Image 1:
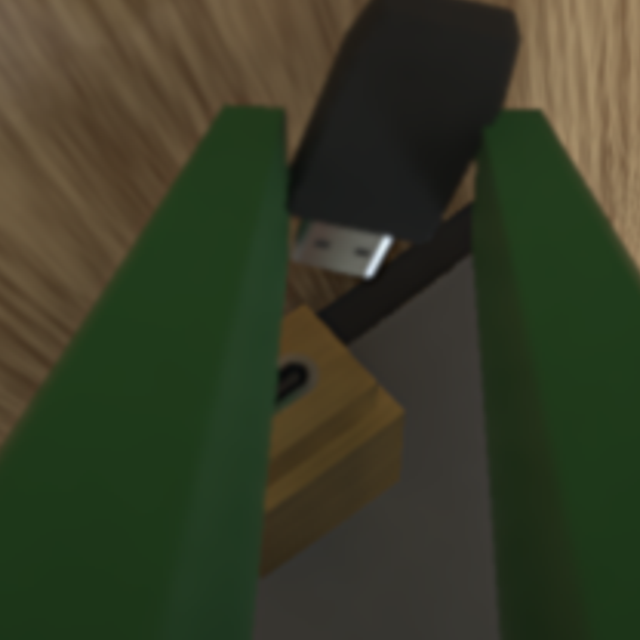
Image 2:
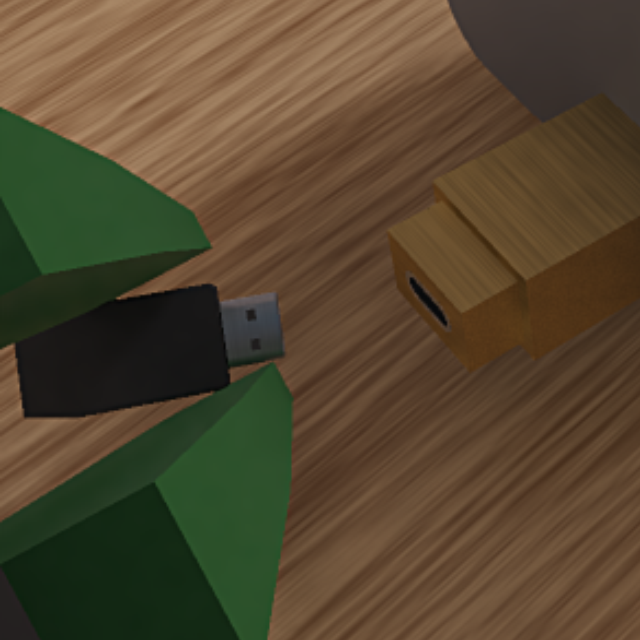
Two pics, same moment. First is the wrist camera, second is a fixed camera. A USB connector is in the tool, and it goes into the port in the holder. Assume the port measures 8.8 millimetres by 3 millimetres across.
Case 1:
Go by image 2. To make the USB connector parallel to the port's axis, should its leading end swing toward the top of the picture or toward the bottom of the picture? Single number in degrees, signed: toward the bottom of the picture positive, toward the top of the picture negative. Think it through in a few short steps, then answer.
Leading end at (281, 324)
30 mm back along its center line: (21, 372)
If it were straight, that would be at (44, 452)
The difference has a component of 83.7 px toward the top of the picture
At about 8.5 px/mm, that's 83.7 / 8.5 = 9.8 mm
Its rear end leans asin(9.8 / 30) = 19° that way, so its leading end points toward the bottom of the picture
Answer: -19
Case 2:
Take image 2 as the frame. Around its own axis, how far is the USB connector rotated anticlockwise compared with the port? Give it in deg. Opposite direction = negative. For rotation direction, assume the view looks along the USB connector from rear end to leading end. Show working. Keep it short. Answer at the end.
Across its leading end, its midline runs from (276, 291) to (286, 357)
Matched to the port, that would run from (278, 300) to (284, 349)
So it's rolled about 41° clockwise
Answer: -41
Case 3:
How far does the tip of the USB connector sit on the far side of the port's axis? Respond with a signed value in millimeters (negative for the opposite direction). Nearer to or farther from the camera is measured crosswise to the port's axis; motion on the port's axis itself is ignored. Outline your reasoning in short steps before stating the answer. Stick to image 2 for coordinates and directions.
Image 2: leading end at (281, 324), port at (428, 301)
Image 1: leading end at (330, 260), port at (271, 391)
Let g be the gap along the axis, d the offset away from image 2's camera, and s the offset downward in image 2
s ≈ -6.2 mm
In image 2 it looks 16.7 mm out along the axis: 0.96 g + 0.27 d = 16.7
In image 1 it looks 10.7 mm out along the axis: 0.36 g + 0.91 d + 0.2 s = 10.7
Solving: g = 15.4 mm, d = 7.0 mm
Answer: 7.0
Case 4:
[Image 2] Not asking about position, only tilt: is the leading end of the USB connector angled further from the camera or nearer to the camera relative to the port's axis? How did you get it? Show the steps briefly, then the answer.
If it were straight, the USB connector would be seen about 78° from end-on
It's seen about 92° from end-on
Its rear end leans 92 - 78 = 14° further from the camera, so its leading end points nearer to the camera
Answer: Nearer
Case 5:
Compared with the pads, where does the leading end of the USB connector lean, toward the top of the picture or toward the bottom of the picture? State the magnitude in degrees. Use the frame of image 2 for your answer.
Down, 19 deg
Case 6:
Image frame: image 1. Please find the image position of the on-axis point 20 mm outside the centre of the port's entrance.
(253, 307)
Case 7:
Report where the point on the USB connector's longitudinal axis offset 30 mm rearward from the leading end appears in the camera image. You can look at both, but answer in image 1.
(452, 10)
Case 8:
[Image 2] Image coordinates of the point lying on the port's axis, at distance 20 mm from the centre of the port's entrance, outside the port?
(282, 382)
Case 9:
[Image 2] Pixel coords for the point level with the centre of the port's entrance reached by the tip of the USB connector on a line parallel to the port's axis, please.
(391, 265)
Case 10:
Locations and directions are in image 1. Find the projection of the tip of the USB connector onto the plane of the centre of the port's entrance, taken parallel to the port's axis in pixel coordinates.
(335, 328)
